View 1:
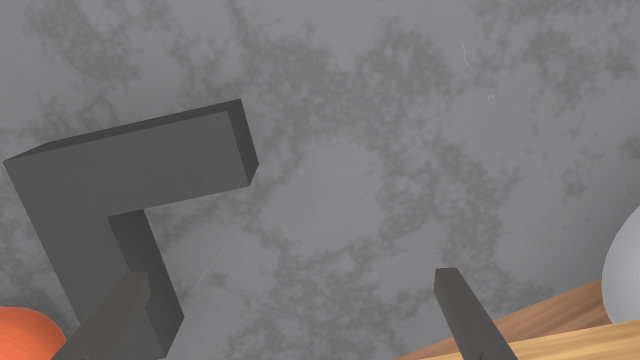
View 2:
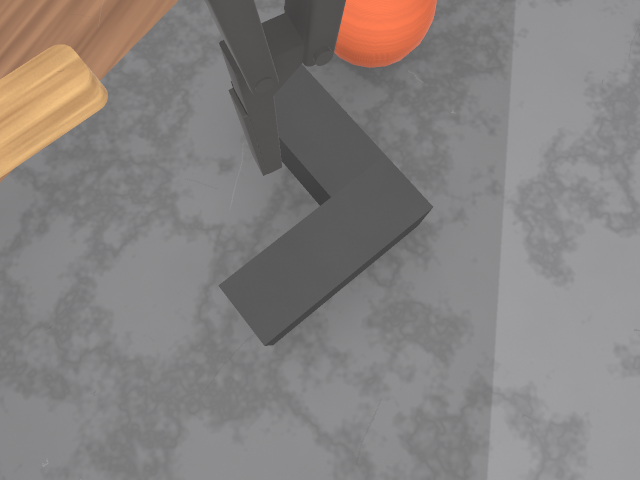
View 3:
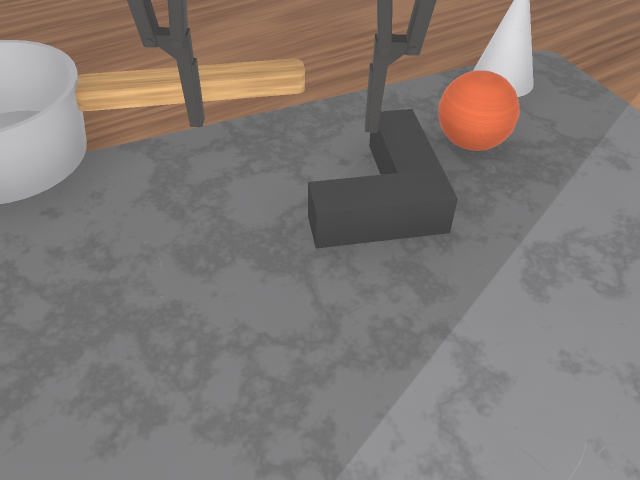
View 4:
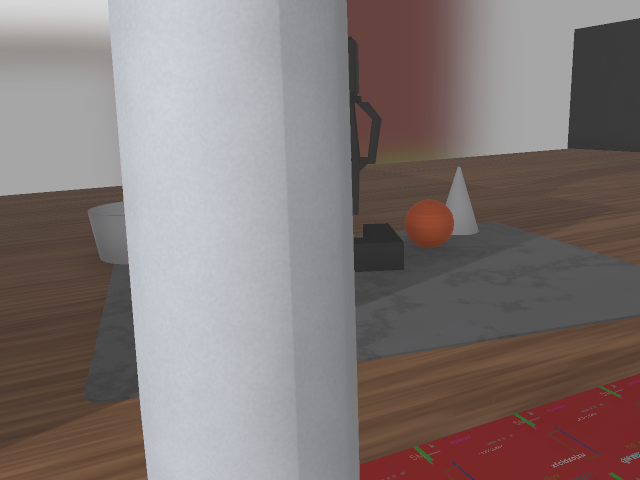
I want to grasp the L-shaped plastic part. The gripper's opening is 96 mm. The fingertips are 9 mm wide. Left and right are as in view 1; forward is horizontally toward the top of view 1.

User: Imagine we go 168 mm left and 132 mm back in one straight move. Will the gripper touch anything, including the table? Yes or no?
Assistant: Yes
